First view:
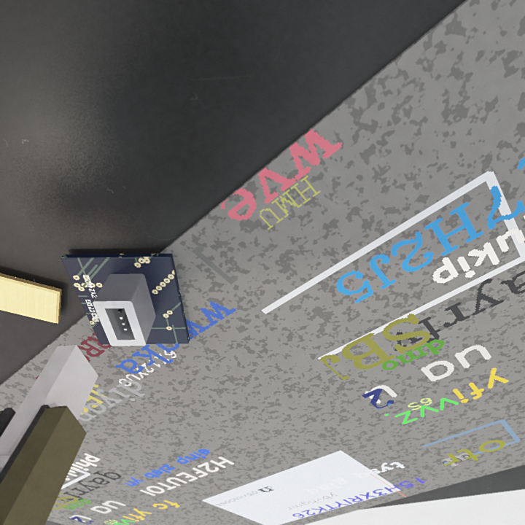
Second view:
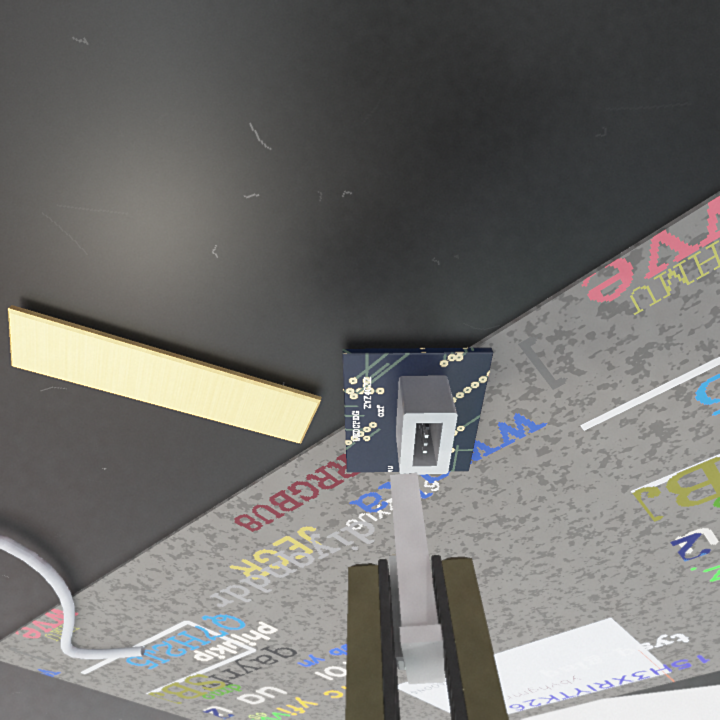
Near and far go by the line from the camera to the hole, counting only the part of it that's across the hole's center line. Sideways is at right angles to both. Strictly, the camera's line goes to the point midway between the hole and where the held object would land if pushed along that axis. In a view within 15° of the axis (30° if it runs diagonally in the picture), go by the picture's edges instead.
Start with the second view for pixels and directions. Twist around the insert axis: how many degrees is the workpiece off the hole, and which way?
7°, counterclockwise
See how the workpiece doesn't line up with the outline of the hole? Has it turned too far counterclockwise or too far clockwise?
counterclockwise
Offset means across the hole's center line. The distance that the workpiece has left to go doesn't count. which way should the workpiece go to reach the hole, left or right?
right
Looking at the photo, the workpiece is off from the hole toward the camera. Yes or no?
Yes
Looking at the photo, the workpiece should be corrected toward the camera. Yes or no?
No
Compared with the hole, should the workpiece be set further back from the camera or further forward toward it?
Further back
